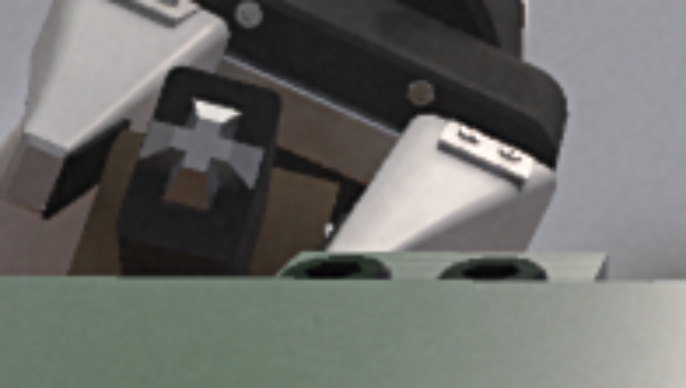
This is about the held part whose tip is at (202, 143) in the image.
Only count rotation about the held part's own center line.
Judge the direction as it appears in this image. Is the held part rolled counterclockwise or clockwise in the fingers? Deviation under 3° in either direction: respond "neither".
counterclockwise
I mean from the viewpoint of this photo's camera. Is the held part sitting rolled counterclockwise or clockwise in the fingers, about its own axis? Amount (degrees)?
counterclockwise, 10°
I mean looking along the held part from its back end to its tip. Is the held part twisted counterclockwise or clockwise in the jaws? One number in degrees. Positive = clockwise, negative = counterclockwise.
10
